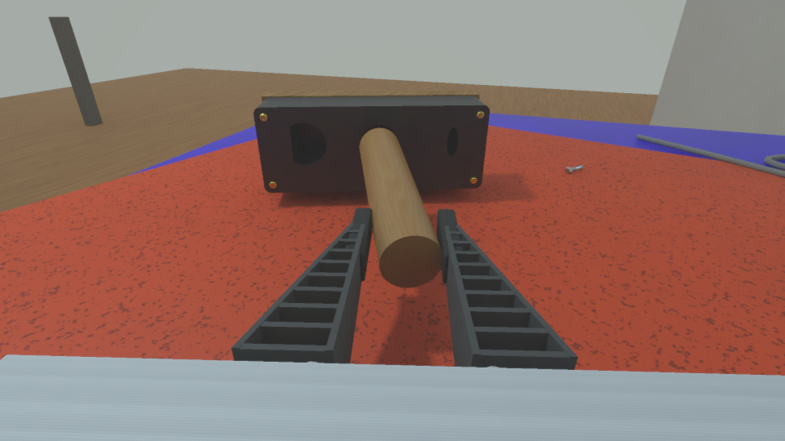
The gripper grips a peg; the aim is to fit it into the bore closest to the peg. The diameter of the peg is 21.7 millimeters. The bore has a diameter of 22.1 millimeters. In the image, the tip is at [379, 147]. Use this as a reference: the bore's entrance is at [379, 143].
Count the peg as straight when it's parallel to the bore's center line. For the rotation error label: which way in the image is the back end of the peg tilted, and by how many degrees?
Right, 3°
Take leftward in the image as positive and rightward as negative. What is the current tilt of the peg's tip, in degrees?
3°
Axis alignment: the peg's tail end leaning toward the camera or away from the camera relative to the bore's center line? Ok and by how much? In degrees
away, 5°
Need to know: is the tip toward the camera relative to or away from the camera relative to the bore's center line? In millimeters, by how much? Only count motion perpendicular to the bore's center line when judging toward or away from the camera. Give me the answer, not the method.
toward, 3 mm
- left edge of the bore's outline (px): [360, 145]
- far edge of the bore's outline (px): [381, 161]
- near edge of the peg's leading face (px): [376, 128]
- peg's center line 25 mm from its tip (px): [384, 165]
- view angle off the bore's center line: 17°
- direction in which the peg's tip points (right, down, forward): [-0.13, -0.52, 0.84]
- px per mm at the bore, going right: 1.7
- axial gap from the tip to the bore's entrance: 17 mm
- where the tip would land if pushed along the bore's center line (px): [378, 138]
